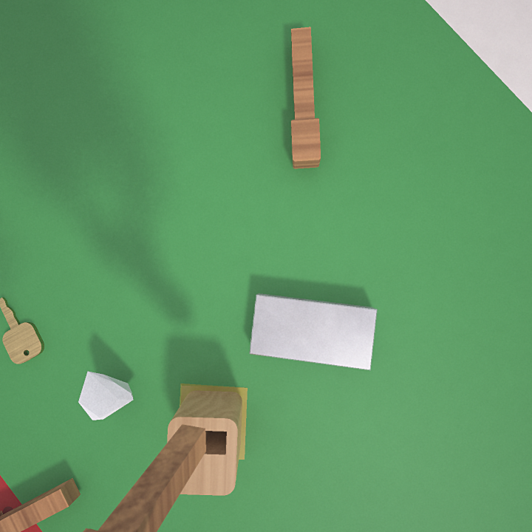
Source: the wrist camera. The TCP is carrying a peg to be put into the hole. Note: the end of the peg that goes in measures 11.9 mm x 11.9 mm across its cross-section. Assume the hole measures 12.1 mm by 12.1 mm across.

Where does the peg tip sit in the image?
(194, 437)
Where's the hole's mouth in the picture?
(214, 442)
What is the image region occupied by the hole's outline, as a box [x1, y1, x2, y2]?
[202, 430, 226, 454]
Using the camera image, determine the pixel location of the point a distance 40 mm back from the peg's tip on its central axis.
(143, 510)
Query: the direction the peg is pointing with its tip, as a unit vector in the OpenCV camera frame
[0.24, -0.18, 0.95]
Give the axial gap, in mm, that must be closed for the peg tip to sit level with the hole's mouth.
18 mm
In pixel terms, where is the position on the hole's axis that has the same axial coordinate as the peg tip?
(209, 462)
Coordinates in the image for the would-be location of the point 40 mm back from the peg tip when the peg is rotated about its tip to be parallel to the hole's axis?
(171, 491)
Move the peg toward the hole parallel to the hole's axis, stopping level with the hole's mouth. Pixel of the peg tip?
(201, 420)
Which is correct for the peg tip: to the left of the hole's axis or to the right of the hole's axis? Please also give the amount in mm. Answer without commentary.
Left, 10 mm
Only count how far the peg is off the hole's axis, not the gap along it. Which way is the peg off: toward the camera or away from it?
Toward the camera, 8 mm.
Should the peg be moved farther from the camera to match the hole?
Yes
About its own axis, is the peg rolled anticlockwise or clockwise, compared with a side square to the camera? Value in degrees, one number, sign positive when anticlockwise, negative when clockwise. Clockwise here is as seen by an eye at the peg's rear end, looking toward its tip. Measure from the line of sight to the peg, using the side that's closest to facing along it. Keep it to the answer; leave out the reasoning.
32
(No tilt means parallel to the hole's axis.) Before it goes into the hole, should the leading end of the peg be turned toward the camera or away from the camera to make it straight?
away
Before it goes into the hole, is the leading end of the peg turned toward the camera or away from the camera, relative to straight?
toward
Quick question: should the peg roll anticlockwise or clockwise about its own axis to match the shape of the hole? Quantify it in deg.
0 degrees
